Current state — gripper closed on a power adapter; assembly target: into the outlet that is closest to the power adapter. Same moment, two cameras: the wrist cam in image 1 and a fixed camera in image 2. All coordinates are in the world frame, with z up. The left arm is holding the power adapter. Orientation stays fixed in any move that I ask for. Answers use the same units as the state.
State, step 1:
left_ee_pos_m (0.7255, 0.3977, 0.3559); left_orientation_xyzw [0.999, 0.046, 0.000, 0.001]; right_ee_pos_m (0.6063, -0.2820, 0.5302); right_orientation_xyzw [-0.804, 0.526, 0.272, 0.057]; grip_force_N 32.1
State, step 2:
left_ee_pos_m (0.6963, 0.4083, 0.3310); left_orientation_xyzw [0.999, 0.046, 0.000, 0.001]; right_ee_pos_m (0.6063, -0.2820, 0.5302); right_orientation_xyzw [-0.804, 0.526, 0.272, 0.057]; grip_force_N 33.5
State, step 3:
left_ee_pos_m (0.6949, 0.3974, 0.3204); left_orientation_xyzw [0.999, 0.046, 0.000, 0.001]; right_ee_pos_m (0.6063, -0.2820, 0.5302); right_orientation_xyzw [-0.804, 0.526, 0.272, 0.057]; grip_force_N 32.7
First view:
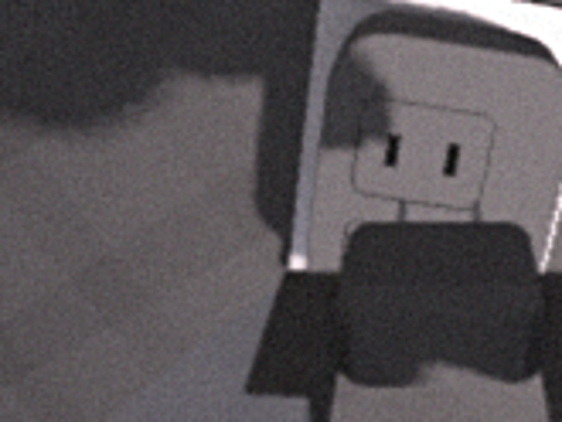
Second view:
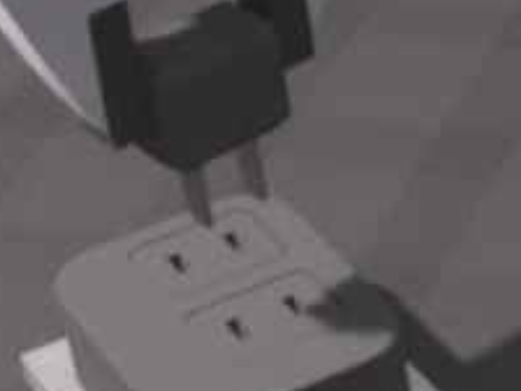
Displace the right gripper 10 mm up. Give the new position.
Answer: (0.6063, -0.2820, 0.5402)

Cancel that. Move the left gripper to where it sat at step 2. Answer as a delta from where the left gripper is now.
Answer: (0.0014, 0.0109, 0.0106)
